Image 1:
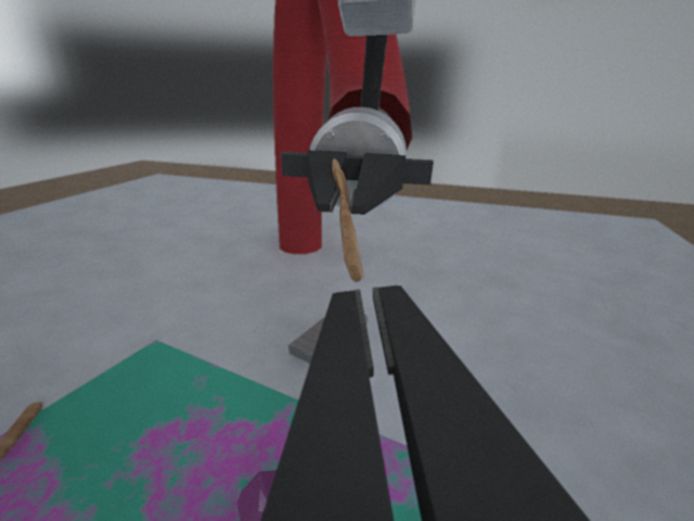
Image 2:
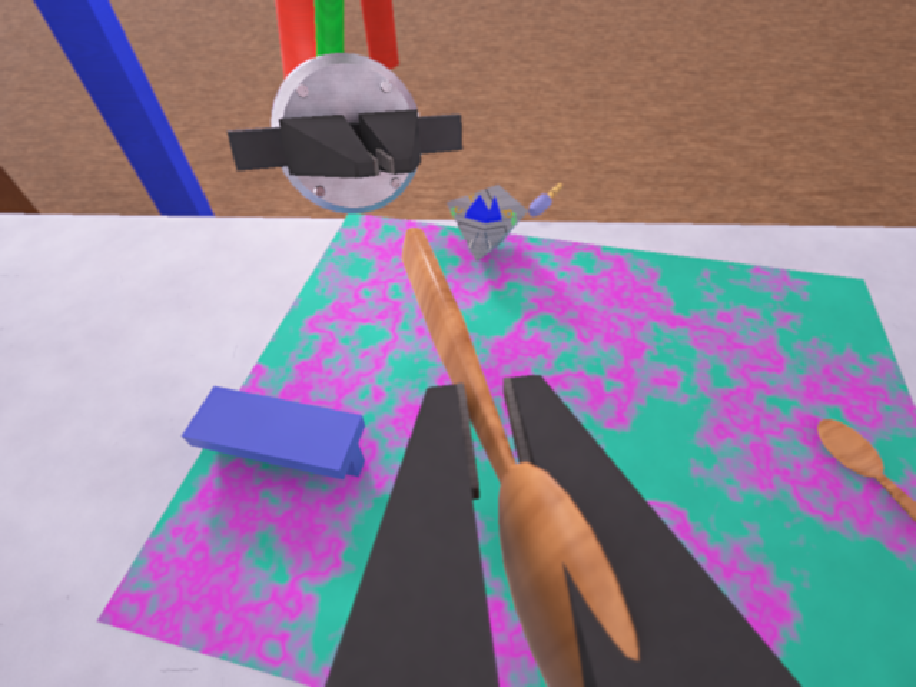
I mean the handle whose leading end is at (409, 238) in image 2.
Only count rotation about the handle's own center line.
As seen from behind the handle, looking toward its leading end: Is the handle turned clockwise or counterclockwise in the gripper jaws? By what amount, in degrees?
Clockwise, 20 deg
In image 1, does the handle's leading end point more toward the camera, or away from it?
Toward
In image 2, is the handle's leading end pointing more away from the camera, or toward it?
Away
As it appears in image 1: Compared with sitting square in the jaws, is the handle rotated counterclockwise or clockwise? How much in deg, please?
Counterclockwise, 20 deg
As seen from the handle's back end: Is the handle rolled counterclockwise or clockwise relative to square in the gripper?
Clockwise
